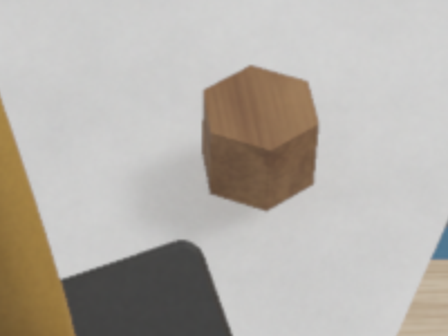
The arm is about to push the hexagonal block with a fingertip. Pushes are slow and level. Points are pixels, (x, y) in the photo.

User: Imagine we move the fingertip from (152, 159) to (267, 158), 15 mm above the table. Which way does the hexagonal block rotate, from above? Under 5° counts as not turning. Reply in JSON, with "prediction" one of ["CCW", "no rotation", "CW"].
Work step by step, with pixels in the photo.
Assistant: In the photo, it goes mostly right.
The center of mass is at (258, 137). Projected to the push's height, it's at (259, 133).
The push's line passes below the center of mass.
Pushing right, below the center of mass, turns it counterclockwise.
Answer: {"prediction": "CCW"}
